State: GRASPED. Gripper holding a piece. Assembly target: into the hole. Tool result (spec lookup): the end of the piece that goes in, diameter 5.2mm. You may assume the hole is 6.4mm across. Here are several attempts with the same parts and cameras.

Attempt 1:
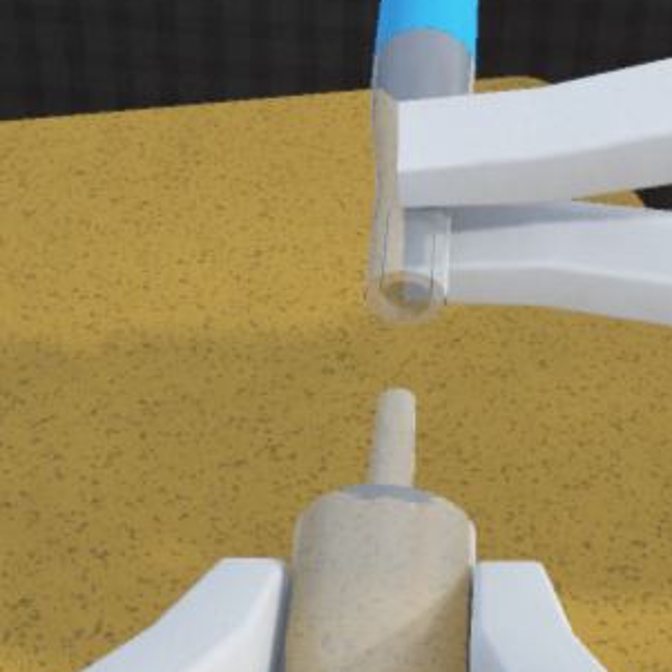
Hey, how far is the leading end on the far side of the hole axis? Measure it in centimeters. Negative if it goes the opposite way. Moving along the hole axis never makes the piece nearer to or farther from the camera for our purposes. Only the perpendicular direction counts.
0.00
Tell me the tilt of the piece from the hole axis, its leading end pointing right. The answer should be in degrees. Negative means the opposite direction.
0
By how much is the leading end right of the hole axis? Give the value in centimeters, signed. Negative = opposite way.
0.00
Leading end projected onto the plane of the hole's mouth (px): (405, 298)
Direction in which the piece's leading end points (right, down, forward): [0.01, -0.67, 0.74]

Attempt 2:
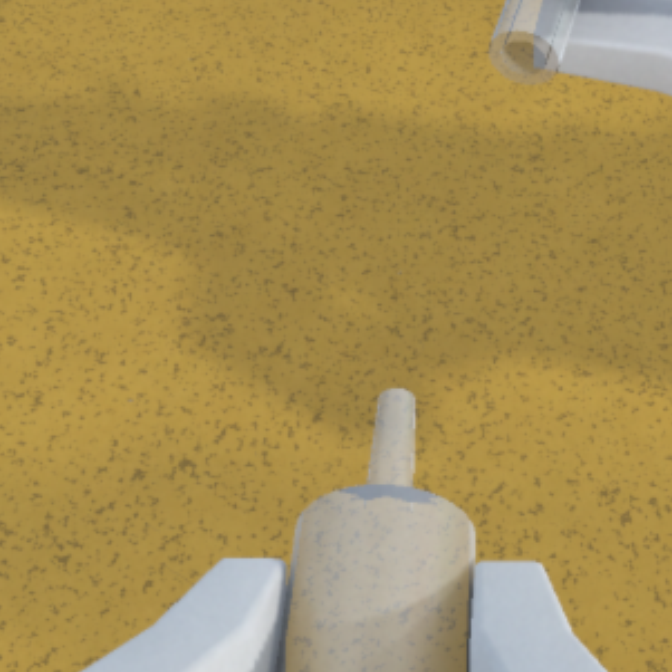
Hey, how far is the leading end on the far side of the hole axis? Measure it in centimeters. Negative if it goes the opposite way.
+0.34
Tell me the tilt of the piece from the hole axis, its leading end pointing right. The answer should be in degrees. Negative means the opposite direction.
-12
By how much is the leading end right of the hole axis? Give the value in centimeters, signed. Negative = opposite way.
-0.09
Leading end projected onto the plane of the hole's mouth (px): (512, 72)
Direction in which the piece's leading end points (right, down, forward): [0.01, -0.67, 0.74]

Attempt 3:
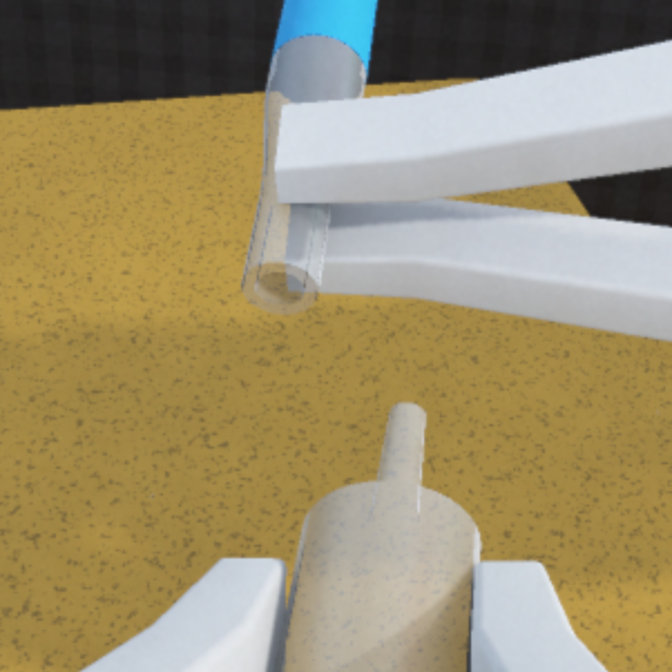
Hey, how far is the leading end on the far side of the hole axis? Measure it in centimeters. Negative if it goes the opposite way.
-0.77
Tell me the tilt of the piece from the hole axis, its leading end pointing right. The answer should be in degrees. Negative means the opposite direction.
+3
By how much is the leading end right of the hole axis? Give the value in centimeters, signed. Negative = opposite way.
+1.73
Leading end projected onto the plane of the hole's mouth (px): (418, 264)
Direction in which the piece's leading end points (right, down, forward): [0.04, -0.59, 0.81]

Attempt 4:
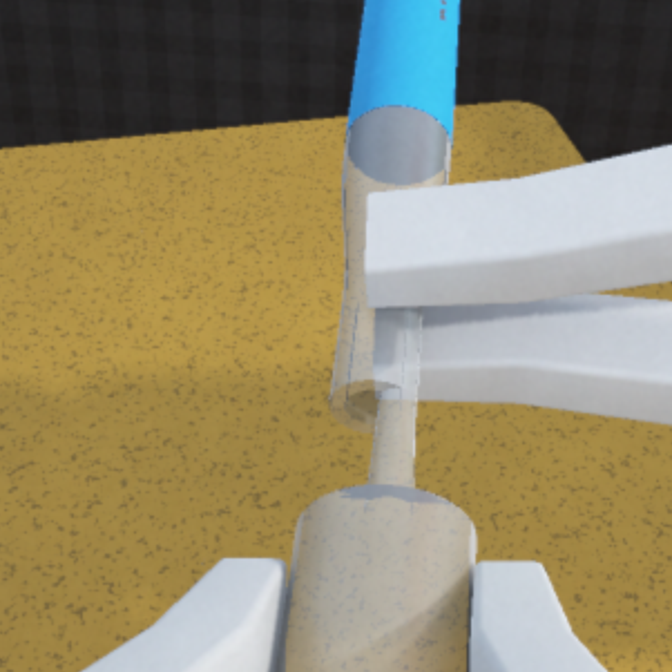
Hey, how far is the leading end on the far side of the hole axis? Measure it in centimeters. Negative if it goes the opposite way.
-0.30
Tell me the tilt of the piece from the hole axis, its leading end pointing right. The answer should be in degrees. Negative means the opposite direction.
0
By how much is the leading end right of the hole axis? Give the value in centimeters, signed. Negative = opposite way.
+0.28
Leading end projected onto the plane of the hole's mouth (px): (398, 393)
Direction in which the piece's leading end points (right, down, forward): [0.01, -0.67, 0.74]

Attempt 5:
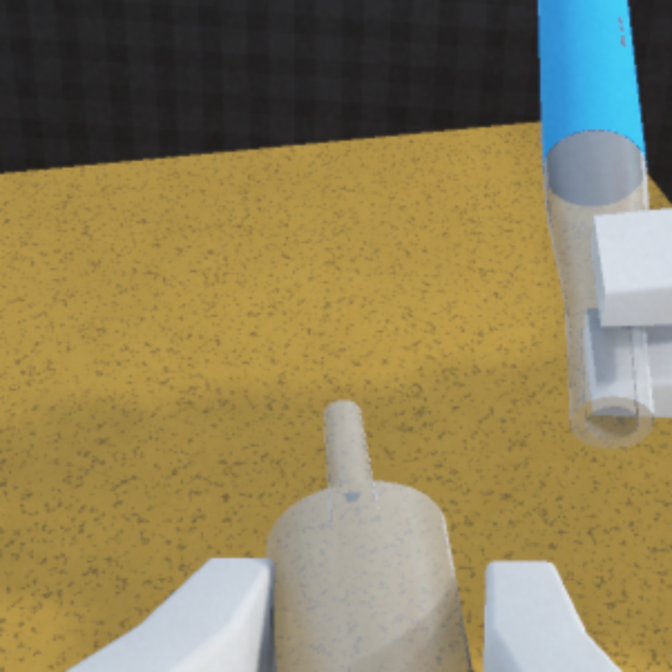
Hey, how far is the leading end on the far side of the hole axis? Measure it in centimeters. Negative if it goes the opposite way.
-0.56
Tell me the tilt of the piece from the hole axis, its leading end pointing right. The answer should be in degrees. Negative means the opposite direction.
-11
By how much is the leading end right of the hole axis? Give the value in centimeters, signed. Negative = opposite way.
-3.15
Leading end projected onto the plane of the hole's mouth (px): (345, 387)
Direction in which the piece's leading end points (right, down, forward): [-0.18, -0.60, 0.78]
